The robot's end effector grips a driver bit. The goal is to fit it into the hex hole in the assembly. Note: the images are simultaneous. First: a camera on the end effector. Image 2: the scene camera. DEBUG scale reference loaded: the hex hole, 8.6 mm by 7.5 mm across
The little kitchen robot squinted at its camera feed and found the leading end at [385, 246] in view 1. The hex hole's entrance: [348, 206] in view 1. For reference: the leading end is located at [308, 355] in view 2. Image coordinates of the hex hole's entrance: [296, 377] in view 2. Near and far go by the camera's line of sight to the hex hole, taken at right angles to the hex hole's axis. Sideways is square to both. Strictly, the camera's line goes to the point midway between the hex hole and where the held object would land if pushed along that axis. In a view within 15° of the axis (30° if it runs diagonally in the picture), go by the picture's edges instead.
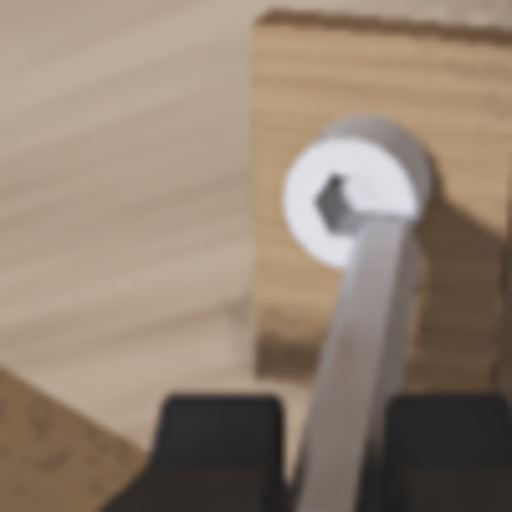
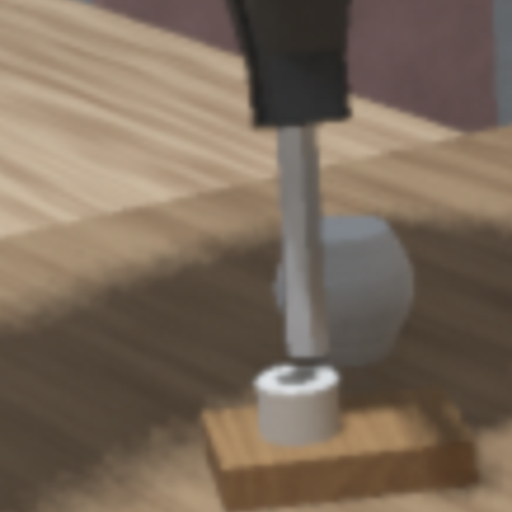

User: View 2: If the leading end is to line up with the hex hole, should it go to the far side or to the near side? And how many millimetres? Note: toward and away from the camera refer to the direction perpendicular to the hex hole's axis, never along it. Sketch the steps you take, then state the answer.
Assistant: View 2: leading end at [308, 355], hex hole at [296, 377]
View 1: leading end at [385, 246], hex hole at [348, 206]
Let g be the gap along the axis, d the offset away from view 2's camera, and s the offset to the right in view 2
s ≈ 2.4 mm
In view 2 it looks 4.0 mm out along the axis: 0.95 g + 0.32 d = 4.0
In view 1 it looks 5.7 mm across the axis (right is positive): 0.93 d + 0.37 s = 5.7
Solving: g = 2.5 mm, d = 5.2 mm
=> Near side, 5.2 mm
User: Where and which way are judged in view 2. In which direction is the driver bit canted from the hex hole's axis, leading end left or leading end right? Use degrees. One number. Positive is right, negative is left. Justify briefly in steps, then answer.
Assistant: Leading end at [308, 355]
30 mm back along its center line: [299, 190]
If it were straight, that would be at [298, 195]
The difference has a component of 1.9 px right
At about 5.61 px/mm, that's 1.9 / 5.61 = 0.3 mm
Its tail end leans asin(0.3 / 30) = 1° that way, so its leading end points left
=> -1
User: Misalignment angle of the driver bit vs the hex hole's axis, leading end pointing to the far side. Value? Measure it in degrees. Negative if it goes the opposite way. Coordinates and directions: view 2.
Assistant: -7
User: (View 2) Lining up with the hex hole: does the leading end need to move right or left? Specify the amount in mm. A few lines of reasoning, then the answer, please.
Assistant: Leading end at [308, 355], hex hole at [296, 377]
Gap along the axis ≈ 2.5 mm
Pushed straight in, it lands at [309, 367]
Its miss has a component of 13.1 px right
Scale that way ≈ 5.53 px/mm
Offset = 13.1 / 5.53 = 2.4 mm
=> Left, 2.4 mm
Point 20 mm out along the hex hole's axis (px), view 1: [301, 278]
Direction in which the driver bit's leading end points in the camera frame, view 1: [0.12, -0.55, 0.83]
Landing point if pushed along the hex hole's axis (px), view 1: [390, 237]
